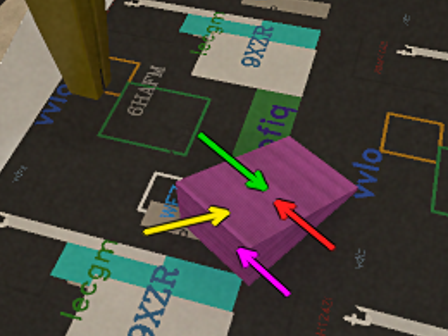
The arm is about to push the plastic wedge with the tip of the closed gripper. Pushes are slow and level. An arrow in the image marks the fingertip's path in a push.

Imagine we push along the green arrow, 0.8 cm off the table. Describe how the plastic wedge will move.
It slides, and turns clockwise by about 25° (seen from above).
